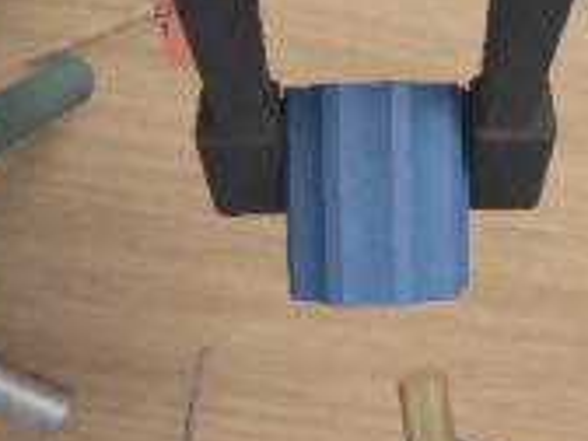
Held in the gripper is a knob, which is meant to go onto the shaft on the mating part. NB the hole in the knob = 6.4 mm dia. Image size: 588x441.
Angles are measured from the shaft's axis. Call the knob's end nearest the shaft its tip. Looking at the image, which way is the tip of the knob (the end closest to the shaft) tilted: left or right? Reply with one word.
left
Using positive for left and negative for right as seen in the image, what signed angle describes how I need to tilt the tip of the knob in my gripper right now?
-6°
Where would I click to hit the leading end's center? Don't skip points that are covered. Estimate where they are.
(377, 291)
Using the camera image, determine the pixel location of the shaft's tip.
(422, 376)
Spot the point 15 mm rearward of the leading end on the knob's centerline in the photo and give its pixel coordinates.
(375, 161)
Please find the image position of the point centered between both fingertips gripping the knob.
(376, 182)
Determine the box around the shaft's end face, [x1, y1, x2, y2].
[396, 368, 447, 384]
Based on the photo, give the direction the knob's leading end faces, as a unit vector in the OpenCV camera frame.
[0.01, 0.99, 0.14]
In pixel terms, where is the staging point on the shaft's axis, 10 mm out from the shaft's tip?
(411, 294)
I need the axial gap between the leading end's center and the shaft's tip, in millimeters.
10.9
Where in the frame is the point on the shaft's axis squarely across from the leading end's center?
(410, 286)
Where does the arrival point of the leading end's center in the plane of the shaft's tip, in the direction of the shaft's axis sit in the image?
(390, 380)
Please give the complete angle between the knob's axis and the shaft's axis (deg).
6
